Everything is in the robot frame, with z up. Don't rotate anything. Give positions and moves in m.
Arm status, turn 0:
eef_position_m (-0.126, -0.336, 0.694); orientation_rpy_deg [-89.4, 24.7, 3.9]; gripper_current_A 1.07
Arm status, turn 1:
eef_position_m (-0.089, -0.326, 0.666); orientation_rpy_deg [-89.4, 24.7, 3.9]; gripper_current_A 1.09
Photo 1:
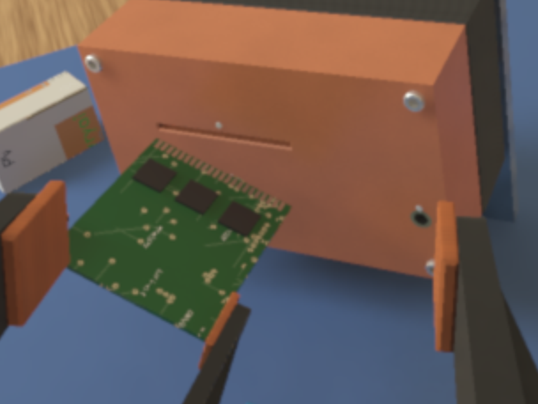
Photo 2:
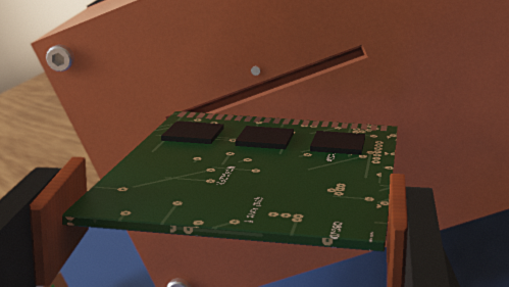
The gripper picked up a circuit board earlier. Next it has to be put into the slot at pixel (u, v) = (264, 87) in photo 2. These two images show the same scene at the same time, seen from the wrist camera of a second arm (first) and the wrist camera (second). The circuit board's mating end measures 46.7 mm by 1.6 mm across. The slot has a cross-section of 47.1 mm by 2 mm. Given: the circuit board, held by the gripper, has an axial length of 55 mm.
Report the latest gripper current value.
1.09 A

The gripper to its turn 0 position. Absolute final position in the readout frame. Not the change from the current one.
(-0.126, -0.336, 0.694)
